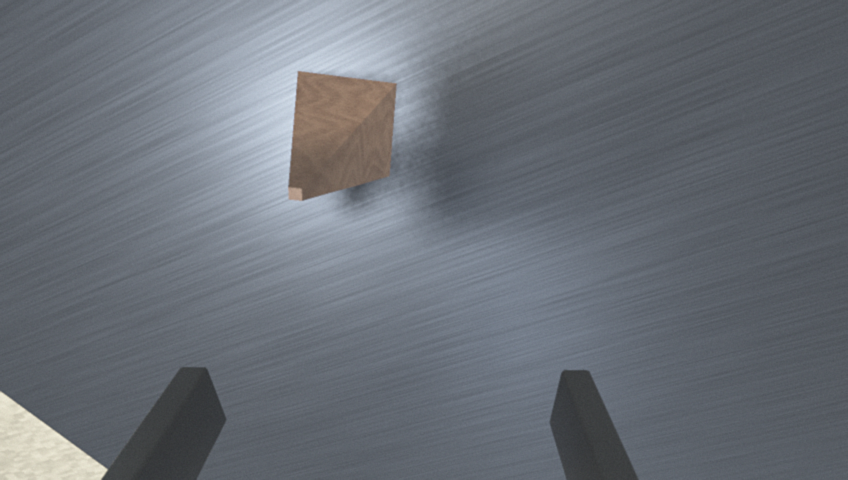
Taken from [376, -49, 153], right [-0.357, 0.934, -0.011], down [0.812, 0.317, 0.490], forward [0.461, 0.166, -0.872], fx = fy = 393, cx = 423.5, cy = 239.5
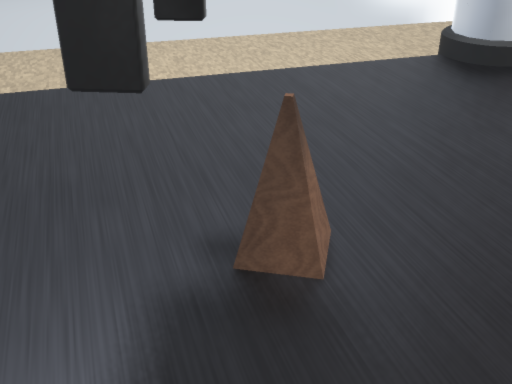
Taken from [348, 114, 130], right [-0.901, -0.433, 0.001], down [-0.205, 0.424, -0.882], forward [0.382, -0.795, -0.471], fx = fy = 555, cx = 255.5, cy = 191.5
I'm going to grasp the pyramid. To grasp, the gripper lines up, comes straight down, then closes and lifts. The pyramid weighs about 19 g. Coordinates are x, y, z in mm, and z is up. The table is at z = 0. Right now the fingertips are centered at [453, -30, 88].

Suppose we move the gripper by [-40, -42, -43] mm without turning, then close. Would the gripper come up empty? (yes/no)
no

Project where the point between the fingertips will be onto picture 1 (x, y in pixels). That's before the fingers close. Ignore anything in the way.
[300, 132]
